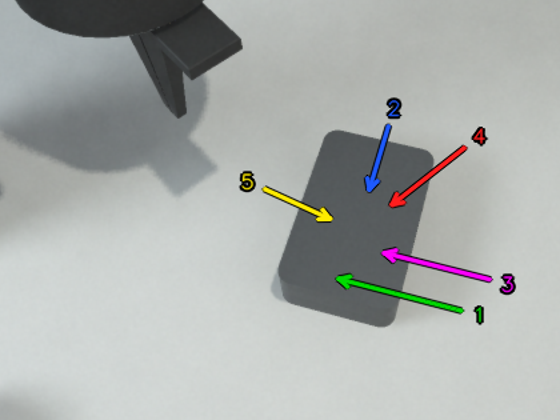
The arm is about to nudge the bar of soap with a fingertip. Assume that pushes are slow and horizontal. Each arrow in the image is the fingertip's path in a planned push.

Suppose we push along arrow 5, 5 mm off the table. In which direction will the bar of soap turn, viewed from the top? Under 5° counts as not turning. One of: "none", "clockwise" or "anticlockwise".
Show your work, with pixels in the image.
The push goes from [264, 189] to [329, 218].
In the image, it goes mostly right.
The center of mass is at [358, 225]. Projected to the push's height, it's at [358, 232].
The push's line passes through the center of mass.
Pushing right, through the center of mass, slides it with almost no turn.
Answer: none
